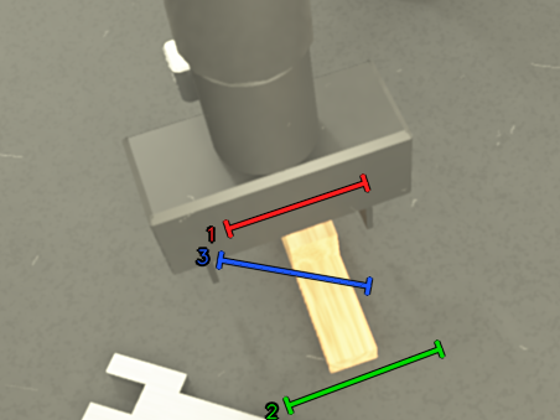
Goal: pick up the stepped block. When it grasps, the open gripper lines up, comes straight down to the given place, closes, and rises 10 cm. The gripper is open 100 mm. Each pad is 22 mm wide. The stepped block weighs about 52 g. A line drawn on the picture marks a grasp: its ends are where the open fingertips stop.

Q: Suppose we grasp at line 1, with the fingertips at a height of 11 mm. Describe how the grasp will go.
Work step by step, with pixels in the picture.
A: Open fingertips: (228, 228) and (365, 183)
Way in: clear.
The fingers overlap it by 28 mm from their tips.
Width at the pads: 30 mm
Once gripped, the pads press on it head-on.
Weight: about 52 g
Center of mass: (315, 258), 42 mm horizontally from the middle of where it's gripped
The pads can hold that.
Answer: It's held firmly, and lifts cleanly.
